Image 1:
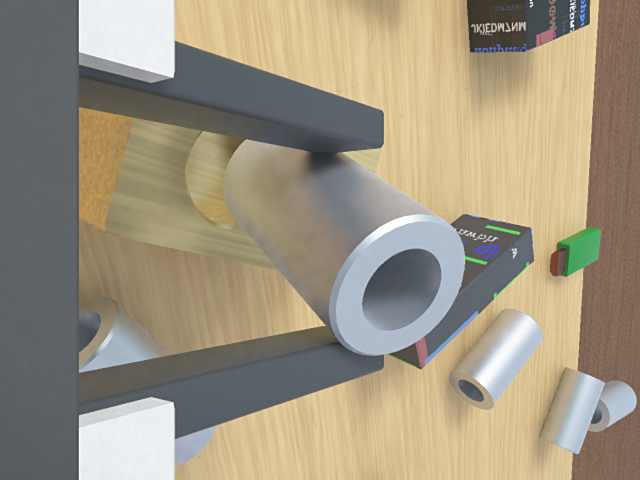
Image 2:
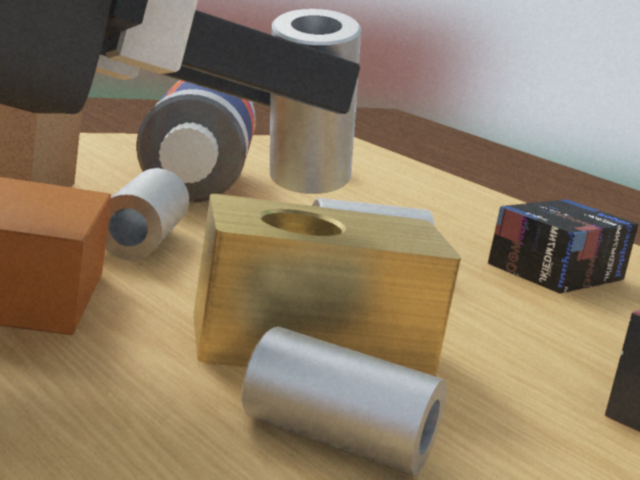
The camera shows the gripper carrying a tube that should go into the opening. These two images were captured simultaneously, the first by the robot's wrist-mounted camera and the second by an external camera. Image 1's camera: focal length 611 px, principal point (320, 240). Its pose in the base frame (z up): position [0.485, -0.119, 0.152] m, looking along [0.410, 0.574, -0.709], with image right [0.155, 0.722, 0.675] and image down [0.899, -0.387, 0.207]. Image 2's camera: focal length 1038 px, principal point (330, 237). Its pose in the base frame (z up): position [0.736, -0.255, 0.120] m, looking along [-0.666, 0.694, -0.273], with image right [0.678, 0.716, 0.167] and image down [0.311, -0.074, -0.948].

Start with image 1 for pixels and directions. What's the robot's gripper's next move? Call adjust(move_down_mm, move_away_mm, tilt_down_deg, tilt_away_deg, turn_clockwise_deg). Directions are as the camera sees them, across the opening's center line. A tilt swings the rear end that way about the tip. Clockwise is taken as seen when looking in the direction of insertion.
adjust(0.1, 0.0, -15, 11, 0)
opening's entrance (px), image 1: (236, 171)
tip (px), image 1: (278, 180)
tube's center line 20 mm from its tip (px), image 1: (323, 220)
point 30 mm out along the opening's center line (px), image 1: (328, 192)
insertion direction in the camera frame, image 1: [-0.67, -0.21, 0.71]
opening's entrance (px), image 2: (302, 221)
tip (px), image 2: (310, 172)
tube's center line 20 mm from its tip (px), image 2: (312, 111)
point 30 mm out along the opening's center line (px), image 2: (318, 122)
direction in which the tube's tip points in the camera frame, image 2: [-0.05, 0.83, 0.55]
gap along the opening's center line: 15 mm
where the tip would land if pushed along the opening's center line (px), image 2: (302, 221)
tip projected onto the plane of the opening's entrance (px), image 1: (236, 171)
